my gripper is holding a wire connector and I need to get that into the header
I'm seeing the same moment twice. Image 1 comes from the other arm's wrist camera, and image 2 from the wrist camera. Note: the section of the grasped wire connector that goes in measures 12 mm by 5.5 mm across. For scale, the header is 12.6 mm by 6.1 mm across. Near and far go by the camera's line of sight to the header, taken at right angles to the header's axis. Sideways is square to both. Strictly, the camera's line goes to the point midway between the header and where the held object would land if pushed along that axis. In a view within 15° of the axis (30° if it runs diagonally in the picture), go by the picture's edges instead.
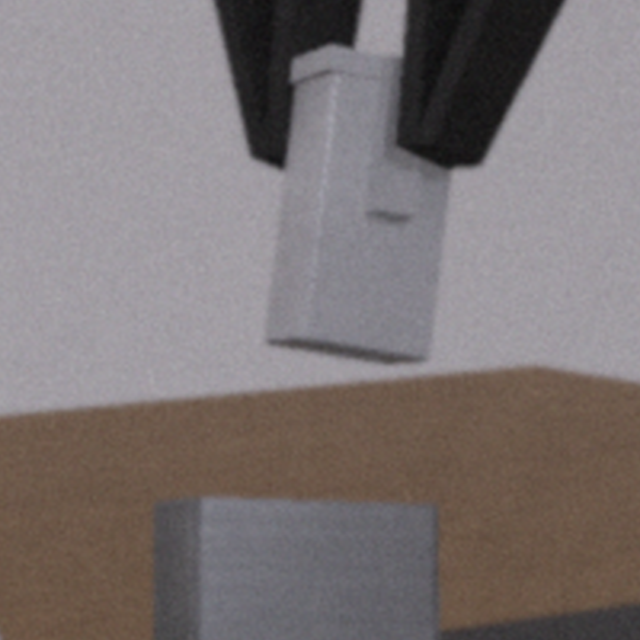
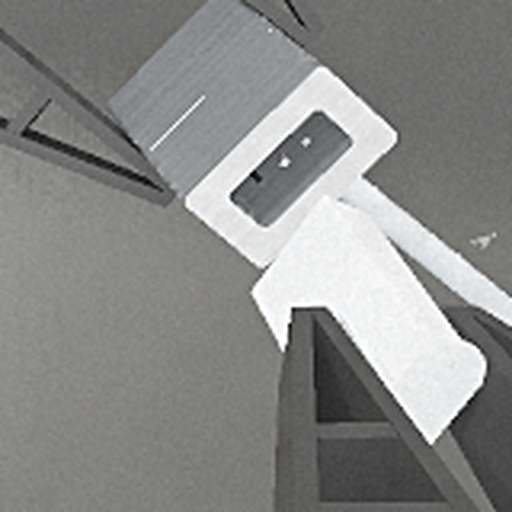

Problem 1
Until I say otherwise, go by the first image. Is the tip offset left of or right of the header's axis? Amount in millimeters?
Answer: right, 4.3 mm
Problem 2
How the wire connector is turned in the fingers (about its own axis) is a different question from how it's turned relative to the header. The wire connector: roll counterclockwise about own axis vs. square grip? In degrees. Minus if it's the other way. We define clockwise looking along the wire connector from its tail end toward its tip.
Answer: -27
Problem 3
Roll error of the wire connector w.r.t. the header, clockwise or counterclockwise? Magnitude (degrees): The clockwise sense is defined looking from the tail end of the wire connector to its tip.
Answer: counterclockwise, 15°
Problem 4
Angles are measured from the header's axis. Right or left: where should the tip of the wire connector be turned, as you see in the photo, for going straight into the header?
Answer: right
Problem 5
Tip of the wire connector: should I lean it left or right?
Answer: Right.
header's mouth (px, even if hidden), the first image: (288, 503)
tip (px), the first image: (345, 353)
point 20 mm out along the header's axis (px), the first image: (288, 264)
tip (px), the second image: (309, 254)
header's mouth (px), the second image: (291, 169)
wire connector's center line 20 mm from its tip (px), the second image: (393, 385)
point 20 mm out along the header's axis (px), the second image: (390, 268)
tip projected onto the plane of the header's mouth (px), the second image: (253, 193)
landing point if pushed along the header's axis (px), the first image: (346, 504)
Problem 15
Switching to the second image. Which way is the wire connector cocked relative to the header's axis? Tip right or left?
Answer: right
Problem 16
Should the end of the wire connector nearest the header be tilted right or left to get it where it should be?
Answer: left
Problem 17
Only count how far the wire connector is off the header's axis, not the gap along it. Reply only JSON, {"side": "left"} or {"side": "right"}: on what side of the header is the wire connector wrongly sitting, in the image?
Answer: {"side": "left"}
